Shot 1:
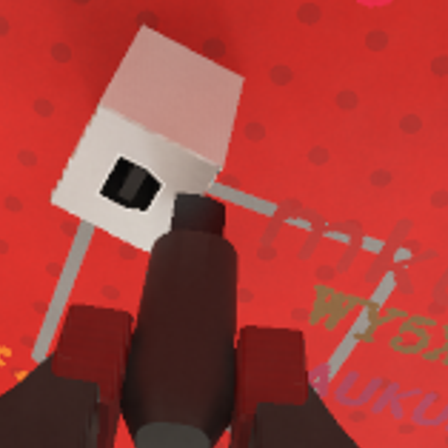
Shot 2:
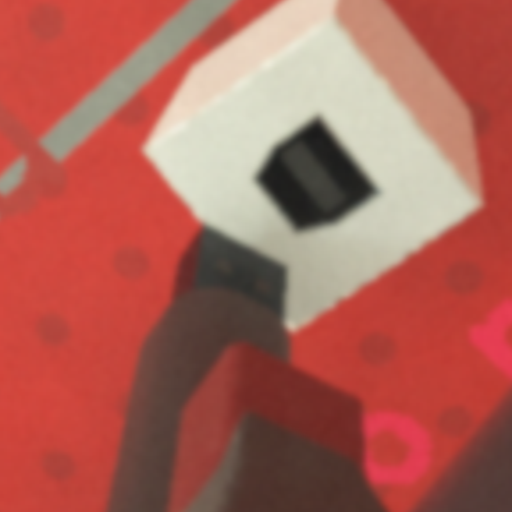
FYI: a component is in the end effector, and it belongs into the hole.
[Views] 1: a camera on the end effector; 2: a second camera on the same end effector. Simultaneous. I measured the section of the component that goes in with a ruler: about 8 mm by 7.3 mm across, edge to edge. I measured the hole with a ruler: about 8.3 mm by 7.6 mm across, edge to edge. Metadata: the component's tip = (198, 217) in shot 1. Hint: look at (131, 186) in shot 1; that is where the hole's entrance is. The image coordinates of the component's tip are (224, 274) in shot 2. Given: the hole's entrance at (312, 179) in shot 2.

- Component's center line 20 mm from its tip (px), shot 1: (189, 295)
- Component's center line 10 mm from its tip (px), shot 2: (216, 336)
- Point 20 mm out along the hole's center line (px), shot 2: (294, 268)
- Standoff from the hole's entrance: 2 mm
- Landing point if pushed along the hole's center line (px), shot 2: (227, 265)
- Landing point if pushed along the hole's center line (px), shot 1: (201, 209)
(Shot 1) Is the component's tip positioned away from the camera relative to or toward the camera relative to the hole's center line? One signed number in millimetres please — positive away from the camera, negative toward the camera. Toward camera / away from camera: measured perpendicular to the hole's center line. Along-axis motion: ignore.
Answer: 0
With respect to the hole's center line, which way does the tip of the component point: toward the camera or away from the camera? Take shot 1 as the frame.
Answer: Away
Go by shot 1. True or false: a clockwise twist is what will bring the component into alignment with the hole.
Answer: True
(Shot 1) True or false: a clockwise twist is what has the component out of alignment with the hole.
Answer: False
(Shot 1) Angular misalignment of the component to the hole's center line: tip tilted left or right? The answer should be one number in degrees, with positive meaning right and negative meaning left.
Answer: -3
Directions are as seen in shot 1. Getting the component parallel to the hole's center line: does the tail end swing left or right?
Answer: Left
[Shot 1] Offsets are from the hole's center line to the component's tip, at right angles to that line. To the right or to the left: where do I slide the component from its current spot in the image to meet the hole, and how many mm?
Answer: To the left, 11 mm
